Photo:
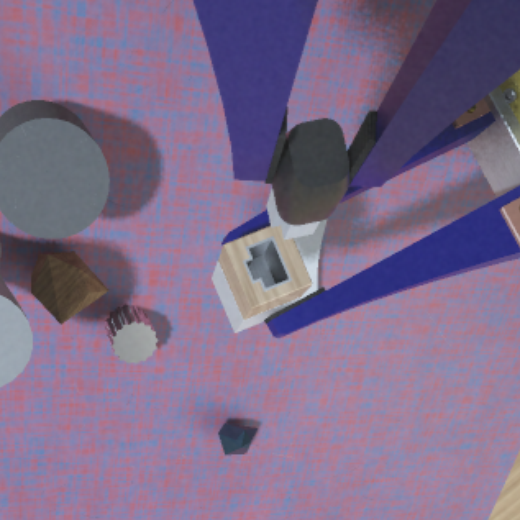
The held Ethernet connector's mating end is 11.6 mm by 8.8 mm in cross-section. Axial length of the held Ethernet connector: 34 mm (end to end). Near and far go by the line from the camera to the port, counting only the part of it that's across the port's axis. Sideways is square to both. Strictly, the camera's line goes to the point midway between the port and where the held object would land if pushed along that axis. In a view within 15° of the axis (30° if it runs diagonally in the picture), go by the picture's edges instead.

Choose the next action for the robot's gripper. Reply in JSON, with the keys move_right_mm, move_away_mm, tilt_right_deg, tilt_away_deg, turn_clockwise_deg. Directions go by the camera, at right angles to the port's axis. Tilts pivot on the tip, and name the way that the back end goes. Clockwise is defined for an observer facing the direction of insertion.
{"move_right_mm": 1.5, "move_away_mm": 1.9, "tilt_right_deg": 2, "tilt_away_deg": 5, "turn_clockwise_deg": -11}
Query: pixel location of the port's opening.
[268, 263]
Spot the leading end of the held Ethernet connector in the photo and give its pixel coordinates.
[292, 211]
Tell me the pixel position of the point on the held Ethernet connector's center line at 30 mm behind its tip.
[315, 161]
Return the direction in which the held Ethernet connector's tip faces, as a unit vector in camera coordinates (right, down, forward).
[-0.01, -0.01, 1.00]
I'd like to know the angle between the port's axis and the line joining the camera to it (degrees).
19°
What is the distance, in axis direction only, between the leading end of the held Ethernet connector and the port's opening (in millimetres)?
44 mm
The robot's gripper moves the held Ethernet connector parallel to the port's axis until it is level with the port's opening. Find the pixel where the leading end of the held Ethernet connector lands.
[261, 266]
